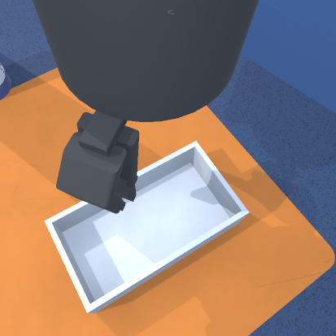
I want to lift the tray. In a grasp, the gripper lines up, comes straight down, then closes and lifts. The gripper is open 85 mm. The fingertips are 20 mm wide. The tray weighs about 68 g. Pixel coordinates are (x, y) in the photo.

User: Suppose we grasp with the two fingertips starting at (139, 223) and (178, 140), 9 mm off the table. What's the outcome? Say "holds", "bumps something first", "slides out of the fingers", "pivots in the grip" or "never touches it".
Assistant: holds
